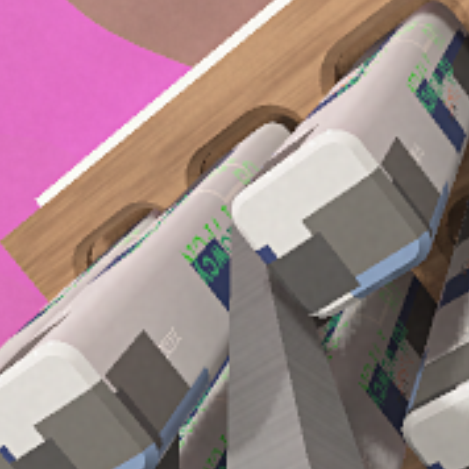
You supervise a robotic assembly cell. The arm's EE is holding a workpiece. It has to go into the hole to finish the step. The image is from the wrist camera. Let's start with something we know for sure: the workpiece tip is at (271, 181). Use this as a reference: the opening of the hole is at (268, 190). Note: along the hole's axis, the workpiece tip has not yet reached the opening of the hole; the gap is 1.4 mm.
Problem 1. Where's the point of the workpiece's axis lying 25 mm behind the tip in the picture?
(224, 237)
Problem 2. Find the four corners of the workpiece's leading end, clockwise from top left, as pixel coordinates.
(212, 170), (277, 122), (331, 192), (265, 237)
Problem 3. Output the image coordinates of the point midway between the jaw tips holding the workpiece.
(201, 250)
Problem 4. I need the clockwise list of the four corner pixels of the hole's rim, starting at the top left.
(183, 174), (277, 102), (357, 207), (260, 271)
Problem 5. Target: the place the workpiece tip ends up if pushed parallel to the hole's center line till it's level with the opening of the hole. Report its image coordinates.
(273, 178)
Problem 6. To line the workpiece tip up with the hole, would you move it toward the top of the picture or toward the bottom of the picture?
Down
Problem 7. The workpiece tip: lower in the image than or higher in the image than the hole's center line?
Higher
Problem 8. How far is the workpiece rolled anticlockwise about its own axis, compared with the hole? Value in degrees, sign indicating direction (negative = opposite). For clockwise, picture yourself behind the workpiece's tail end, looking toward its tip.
0
